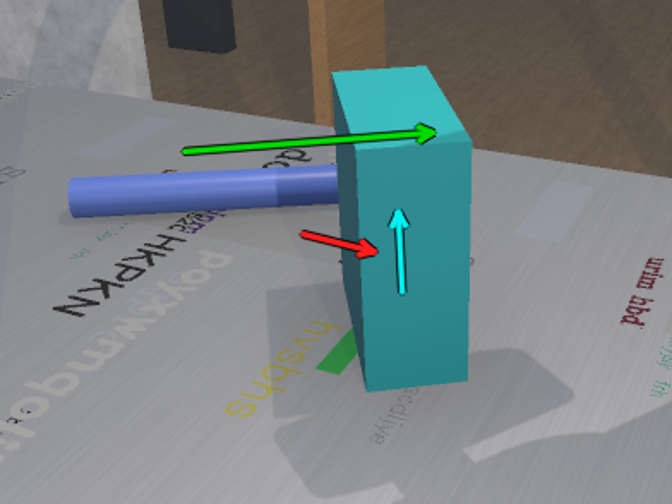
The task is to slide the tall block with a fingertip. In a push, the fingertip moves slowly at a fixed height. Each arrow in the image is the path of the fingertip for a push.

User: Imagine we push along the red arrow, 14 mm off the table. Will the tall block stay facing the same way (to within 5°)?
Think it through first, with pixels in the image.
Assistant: The push goes from (303, 234) to (373, 251).
In the image, it goes mostly right.
The center of mass is at (397, 221). Projected to the push's height, it's at (399, 288).
The push's line passes above the center of mass.
Pushing right, above the center of mass, turns it clockwise.
Answer: No.
